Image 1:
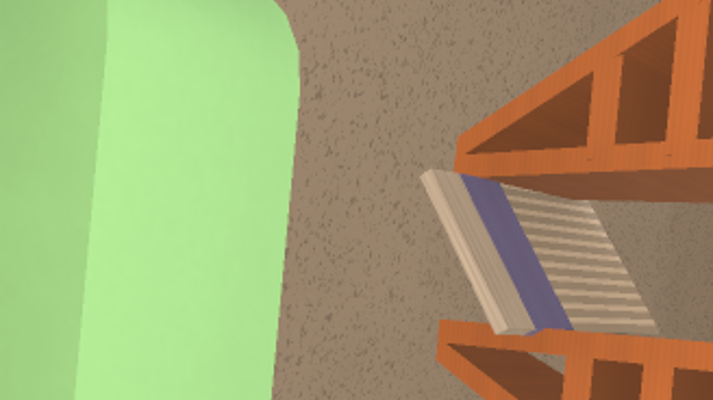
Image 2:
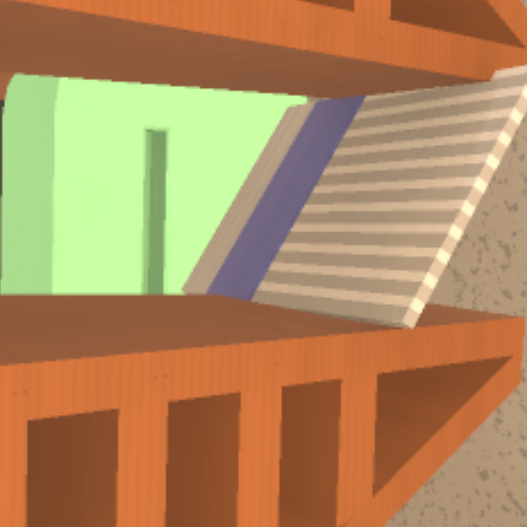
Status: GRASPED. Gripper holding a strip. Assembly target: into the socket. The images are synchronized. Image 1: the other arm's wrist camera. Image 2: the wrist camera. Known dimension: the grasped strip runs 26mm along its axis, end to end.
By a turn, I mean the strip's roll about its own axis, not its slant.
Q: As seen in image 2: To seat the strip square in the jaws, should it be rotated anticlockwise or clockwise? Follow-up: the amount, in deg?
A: anticlockwise, 31°
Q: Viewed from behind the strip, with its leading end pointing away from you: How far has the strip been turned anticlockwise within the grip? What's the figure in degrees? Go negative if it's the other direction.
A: -31
